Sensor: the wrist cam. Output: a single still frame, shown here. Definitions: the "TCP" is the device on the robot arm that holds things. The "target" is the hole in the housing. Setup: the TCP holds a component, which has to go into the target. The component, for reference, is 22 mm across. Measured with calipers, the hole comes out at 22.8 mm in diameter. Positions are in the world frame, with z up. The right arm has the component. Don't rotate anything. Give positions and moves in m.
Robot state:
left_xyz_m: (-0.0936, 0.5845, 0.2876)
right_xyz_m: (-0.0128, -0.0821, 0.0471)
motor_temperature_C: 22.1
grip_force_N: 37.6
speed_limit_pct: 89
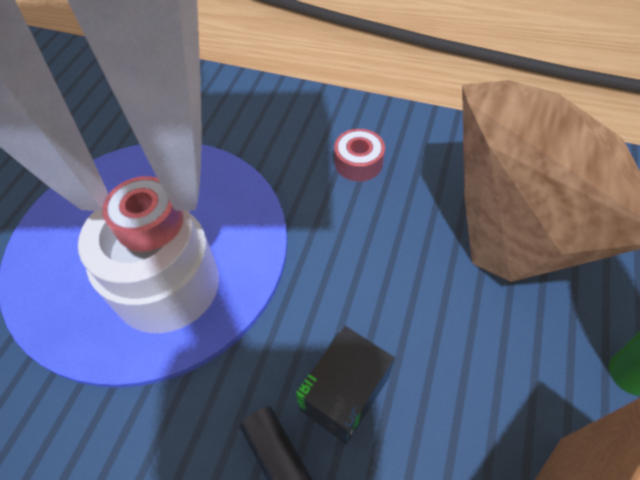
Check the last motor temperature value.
22.1 C
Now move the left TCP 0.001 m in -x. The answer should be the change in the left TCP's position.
(-0.0010, 0.0000, 0.0000)
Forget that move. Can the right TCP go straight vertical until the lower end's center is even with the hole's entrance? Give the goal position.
(-0.0128, -0.0821, 0.0467)
